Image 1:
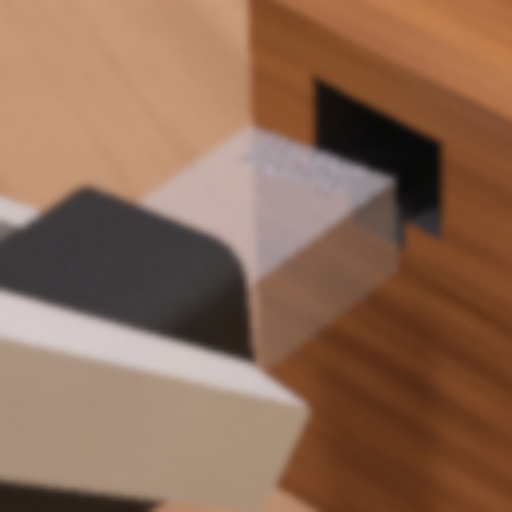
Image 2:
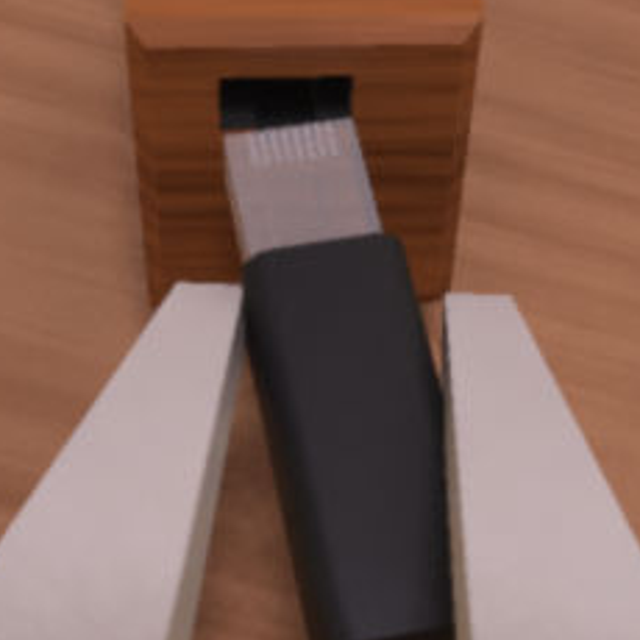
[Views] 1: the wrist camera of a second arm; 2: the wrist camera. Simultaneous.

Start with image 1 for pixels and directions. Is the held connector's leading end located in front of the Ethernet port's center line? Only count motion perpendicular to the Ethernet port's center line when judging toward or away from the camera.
no
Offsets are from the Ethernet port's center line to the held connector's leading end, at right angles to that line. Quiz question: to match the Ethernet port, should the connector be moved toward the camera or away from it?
Toward it
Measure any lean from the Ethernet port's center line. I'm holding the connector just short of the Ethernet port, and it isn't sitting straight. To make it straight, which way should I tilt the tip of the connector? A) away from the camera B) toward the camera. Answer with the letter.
B
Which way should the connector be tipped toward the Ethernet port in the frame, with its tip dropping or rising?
dropping
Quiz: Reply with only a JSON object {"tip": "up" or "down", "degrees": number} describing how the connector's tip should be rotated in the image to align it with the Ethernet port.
{"tip": "down", "degrees": 8}
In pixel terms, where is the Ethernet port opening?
[376, 157]
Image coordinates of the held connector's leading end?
[326, 196]
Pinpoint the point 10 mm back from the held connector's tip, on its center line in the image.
[225, 269]
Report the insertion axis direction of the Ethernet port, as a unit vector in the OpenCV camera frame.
[0.71, -0.46, 0.53]
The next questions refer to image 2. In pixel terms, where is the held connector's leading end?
[287, 147]
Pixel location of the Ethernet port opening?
[285, 103]
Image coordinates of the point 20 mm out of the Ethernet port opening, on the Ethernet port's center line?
[295, 278]
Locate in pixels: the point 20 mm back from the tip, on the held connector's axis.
[332, 332]
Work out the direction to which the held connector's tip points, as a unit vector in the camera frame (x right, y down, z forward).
[-0.24, -0.84, 0.49]
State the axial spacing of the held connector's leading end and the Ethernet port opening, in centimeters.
0.44
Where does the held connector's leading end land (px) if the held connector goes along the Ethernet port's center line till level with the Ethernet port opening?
[285, 111]
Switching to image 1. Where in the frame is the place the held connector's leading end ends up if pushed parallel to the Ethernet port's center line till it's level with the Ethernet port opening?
[376, 172]
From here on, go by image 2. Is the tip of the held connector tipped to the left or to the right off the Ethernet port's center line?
left
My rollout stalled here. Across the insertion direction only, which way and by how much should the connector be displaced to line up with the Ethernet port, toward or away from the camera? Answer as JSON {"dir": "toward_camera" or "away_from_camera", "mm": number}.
{"dir": "toward_camera", "mm": 1.1}
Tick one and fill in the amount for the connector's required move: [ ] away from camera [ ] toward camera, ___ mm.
Toward camera, 1.1 mm
